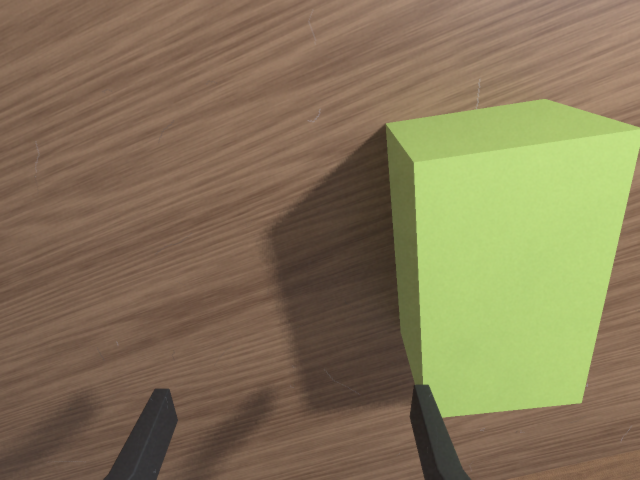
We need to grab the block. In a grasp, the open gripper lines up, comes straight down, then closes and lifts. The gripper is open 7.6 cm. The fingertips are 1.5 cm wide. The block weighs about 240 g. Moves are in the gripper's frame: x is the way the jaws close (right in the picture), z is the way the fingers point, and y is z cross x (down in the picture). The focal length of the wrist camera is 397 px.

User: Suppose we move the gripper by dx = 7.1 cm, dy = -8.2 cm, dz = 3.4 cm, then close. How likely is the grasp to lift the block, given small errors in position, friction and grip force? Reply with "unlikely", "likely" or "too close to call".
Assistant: too close to call

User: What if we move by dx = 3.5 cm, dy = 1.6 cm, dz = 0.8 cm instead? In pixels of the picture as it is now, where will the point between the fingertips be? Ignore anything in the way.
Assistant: (395, 414)

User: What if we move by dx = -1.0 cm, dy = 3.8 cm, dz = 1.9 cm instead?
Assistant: (274, 429)

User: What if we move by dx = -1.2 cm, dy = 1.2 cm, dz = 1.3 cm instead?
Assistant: (264, 397)

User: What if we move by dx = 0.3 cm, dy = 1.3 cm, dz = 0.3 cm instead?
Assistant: (304, 421)

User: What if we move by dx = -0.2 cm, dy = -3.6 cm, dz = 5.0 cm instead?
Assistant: (289, 232)

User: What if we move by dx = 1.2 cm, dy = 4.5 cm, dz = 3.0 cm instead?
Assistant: (329, 416)

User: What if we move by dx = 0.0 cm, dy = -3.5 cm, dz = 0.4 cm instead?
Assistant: (287, 308)
